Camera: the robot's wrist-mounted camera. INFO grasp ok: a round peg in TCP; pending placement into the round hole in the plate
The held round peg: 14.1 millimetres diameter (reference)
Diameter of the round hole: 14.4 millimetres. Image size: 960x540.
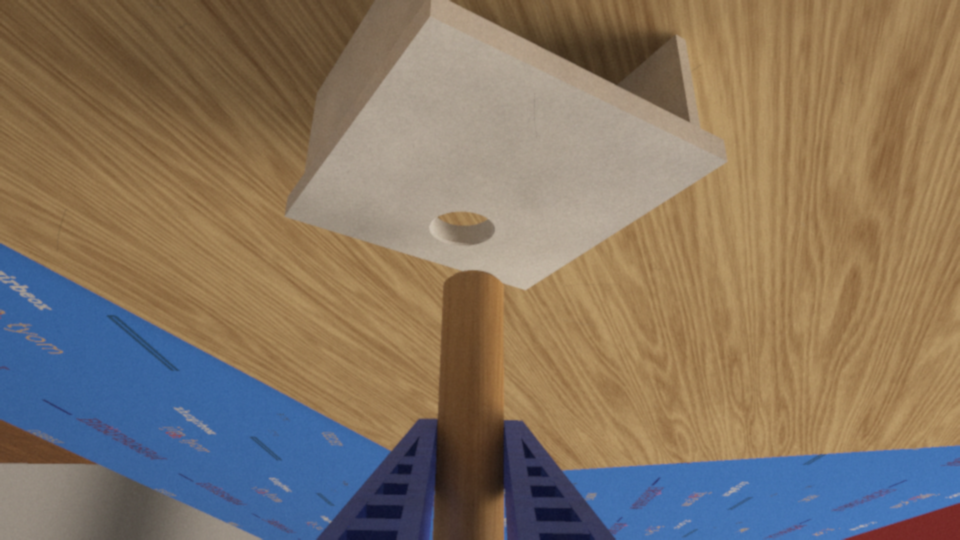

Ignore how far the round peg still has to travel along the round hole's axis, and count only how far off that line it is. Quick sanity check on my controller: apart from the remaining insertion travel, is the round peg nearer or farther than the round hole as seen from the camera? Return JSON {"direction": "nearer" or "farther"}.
{"direction": "farther"}
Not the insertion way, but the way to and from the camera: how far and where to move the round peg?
5.0 mm closer to the camera
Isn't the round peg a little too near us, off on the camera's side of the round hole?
No
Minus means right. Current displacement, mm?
-2.9 mm
